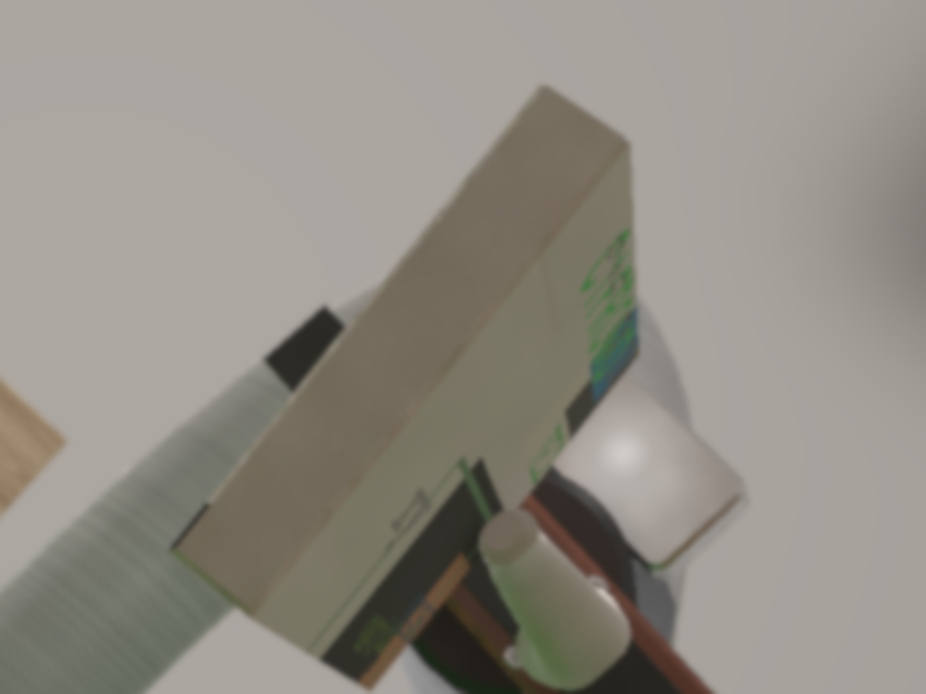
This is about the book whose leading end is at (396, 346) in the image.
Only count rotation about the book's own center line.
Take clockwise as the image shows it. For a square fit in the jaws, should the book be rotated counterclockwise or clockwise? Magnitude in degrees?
Clockwise, 11 deg

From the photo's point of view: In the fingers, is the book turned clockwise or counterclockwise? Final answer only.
Counterclockwise

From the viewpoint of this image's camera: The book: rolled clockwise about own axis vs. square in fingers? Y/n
No
